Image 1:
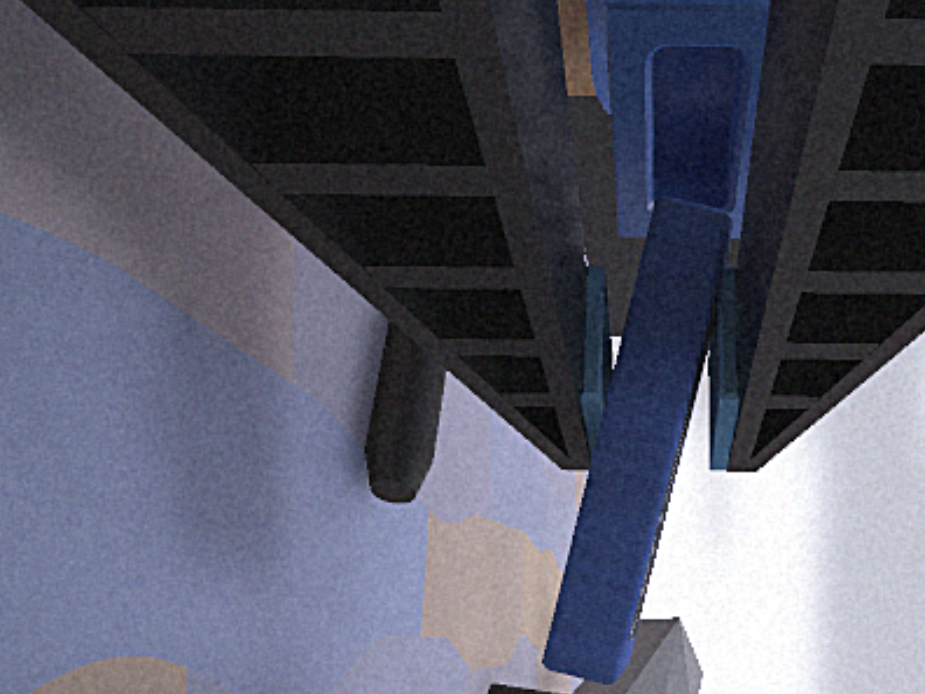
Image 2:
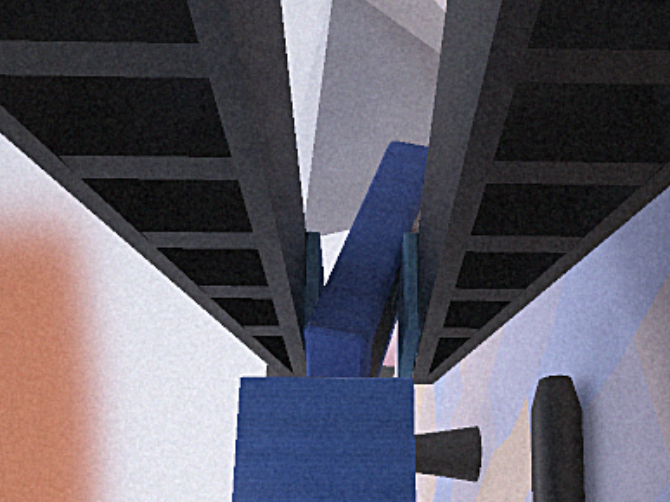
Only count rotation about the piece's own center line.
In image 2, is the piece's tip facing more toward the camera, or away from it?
Toward
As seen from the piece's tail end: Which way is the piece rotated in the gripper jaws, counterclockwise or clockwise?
Counterclockwise
